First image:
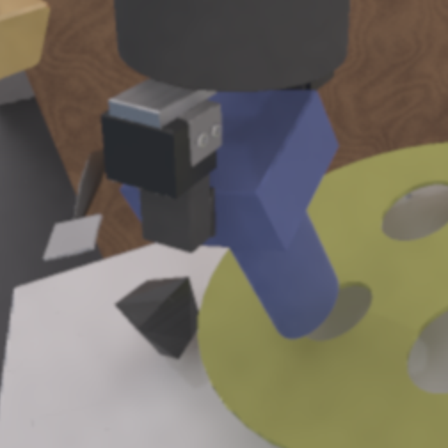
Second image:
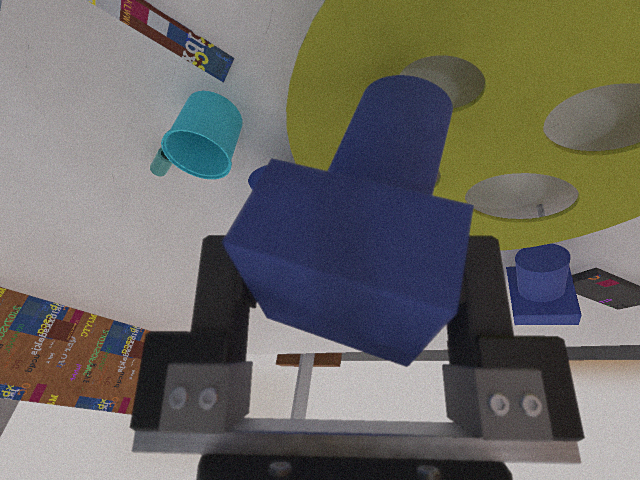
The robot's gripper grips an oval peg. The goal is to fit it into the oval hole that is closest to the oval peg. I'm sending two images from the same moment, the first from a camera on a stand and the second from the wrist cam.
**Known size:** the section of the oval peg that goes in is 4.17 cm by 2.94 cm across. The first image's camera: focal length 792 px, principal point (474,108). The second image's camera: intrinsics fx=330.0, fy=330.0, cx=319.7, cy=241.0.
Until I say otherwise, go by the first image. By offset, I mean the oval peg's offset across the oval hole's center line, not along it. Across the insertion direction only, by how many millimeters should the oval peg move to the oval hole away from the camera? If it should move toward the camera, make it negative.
+12.1 mm

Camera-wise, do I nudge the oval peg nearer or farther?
farther

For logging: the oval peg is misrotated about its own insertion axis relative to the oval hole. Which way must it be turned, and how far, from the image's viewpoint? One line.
clockwise 11.1 degrees

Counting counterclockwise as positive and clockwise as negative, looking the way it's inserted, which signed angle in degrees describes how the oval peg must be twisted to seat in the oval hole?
-11.1°

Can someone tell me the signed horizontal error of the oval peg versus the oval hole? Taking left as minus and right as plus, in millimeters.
-13.1 mm

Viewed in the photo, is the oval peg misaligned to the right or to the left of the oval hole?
Left

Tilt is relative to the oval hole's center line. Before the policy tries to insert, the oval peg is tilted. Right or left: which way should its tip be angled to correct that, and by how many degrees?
Left, 7.8 degrees

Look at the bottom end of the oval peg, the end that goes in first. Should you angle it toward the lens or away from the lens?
toward

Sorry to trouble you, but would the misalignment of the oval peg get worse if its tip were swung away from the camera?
Yes

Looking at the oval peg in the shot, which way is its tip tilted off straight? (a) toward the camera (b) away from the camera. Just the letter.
b
